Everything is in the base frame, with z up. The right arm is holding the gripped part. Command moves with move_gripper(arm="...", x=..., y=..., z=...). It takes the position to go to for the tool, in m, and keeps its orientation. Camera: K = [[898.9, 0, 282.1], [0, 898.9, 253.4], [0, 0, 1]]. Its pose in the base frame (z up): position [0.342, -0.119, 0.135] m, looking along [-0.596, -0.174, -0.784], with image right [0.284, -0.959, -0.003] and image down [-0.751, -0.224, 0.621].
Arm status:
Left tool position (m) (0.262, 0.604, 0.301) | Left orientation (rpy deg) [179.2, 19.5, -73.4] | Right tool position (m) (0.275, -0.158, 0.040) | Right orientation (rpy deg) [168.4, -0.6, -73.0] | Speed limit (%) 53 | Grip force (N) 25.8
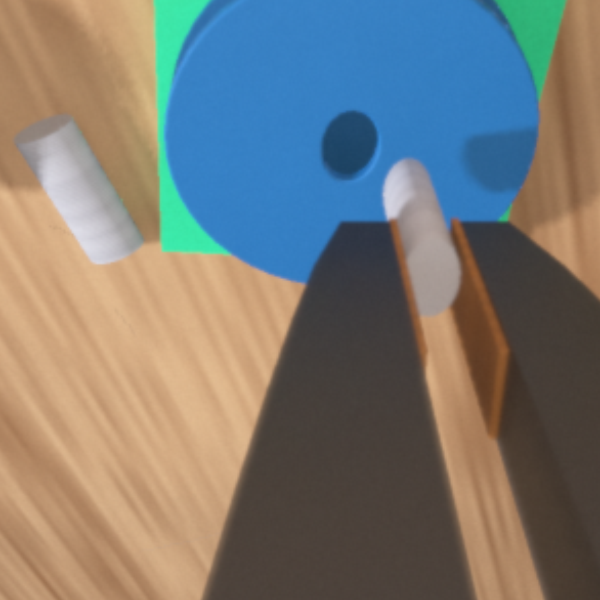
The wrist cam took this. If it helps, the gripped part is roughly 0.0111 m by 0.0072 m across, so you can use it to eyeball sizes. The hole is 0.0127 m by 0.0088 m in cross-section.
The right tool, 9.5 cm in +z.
move_gripper(arm="right", x=0.275, y=-0.158, z=0.135)
